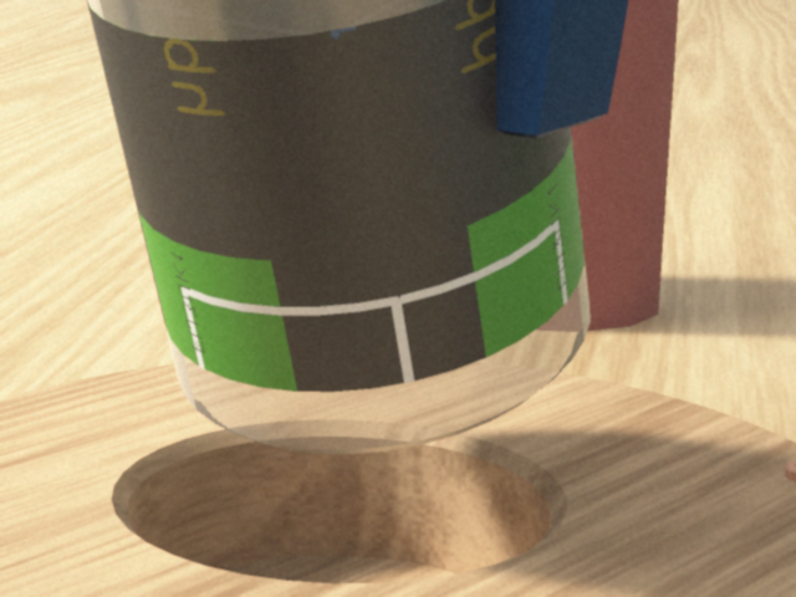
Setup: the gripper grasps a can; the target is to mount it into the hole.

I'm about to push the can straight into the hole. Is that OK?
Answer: Not yet. Tilt the can's back end 10.0° right and 14.7° away from the camera, pivoting on its leading end. Move the can 5.4 mm left and 5.5 mm toward the camera. Then guide it straight in.
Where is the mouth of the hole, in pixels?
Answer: (340, 491)
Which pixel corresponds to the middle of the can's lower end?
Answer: (384, 342)
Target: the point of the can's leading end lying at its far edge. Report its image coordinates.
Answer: (376, 253)
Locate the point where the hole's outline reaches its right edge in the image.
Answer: (551, 496)
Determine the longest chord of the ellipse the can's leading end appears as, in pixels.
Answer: 386 px
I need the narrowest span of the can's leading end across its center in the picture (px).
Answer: 195 px
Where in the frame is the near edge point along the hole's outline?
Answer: (335, 576)
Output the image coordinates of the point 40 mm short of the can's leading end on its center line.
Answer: (337, 71)
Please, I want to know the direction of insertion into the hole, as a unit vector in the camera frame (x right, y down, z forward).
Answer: [-0.03, 0.97, 0.25]
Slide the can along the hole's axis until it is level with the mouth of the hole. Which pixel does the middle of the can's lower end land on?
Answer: (380, 478)
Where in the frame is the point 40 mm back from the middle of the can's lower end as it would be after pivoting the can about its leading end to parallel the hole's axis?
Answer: (392, 47)
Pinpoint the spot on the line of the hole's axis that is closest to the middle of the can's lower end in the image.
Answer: (343, 353)
